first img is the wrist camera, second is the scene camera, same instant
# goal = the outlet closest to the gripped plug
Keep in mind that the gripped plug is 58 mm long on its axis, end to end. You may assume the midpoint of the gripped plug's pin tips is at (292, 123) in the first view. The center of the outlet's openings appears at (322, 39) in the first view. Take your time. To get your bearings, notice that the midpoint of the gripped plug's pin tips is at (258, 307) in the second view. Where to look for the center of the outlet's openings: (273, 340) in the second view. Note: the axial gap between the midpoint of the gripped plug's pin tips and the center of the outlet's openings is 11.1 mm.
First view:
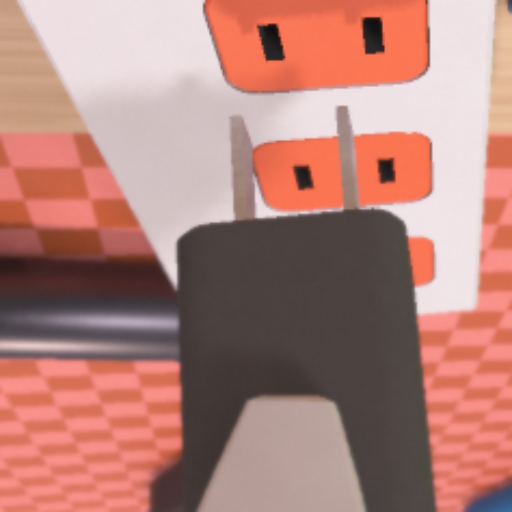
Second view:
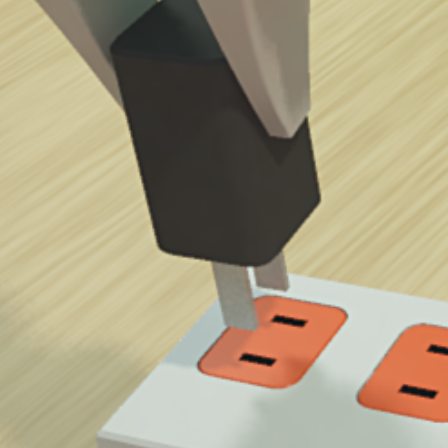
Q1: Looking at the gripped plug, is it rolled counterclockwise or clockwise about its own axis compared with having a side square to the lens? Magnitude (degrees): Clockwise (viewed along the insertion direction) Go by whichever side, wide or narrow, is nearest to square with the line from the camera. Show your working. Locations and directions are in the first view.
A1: Across its tip, its midline runs from (234, 128) to (350, 117)
Square to the camera, that would run from (233, 124) to (350, 121)
So it's rolled about 7° counterclockwise
Final answer: 7° counterclockwise
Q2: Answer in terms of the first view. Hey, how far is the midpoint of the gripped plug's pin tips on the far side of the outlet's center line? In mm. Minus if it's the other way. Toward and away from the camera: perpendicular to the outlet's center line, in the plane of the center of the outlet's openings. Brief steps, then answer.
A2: The first view: tip at (292, 123), outlet at (322, 39)
The second view: tip at (258, 307), outlet at (273, 340)
Let g be the gap along the axis, d the offset away from the first view's camera, and s the offset to the right in the first view
s ≈ -4.4 mm
In the first view it looks 9.7 mm out along the axis: 0.8 g + 0.6 d + 0.01 s = 9.7
In the second view it looks 6.4 mm out along the axis: 0.81 g - 0.37 d + 0.46 s = 6.4
Solving: g = 11.1 mm, d = 1.5 mm
Final answer: 1.5
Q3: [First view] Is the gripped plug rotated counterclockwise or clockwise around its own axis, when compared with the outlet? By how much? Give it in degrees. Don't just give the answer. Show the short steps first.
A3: Across its tip, its midline runs from (234, 128) to (350, 117)
Matched to the outlet, that would run from (234, 127) to (350, 118)
So it's rolled about 2° counterclockwise
Final answer: 2° counterclockwise
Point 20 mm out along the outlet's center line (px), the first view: (333, 179)
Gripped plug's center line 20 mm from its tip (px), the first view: (302, 270)
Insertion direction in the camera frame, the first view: [-0.12, -0.94, 0.32]
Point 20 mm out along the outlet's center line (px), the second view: (256, 254)
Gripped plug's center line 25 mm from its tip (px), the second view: (235, 193)
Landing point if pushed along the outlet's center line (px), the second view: (267, 354)
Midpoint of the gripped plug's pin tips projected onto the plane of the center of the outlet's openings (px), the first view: (287, 47)
